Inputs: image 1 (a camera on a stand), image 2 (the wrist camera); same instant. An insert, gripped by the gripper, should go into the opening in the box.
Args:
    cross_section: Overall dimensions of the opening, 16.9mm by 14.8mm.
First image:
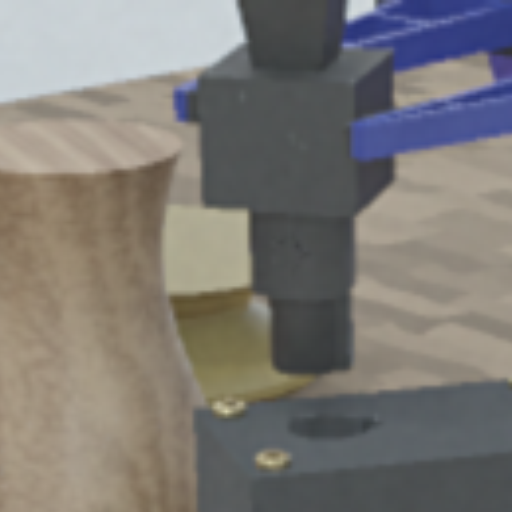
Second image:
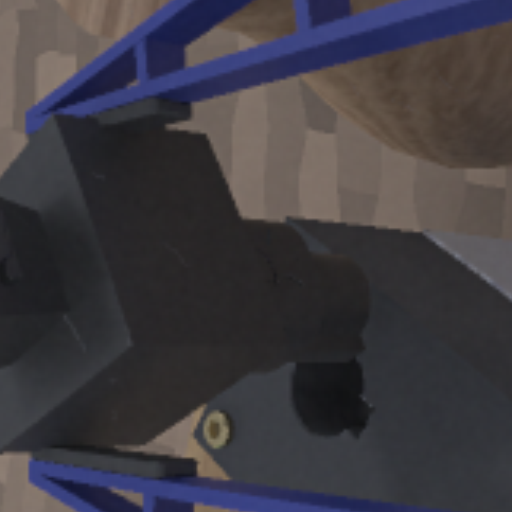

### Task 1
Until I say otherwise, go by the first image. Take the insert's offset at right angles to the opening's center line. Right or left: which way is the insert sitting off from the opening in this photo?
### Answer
left

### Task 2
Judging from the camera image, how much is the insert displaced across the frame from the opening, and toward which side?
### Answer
3.6 mm toward the left

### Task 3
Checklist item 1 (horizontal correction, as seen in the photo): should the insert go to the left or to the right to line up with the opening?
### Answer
Right

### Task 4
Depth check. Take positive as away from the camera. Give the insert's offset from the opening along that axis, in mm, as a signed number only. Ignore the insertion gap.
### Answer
+14.3

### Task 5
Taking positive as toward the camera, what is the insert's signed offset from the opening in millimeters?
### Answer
-14.3 mm

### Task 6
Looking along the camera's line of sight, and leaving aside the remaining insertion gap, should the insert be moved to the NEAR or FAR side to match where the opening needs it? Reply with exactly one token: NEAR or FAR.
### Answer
NEAR
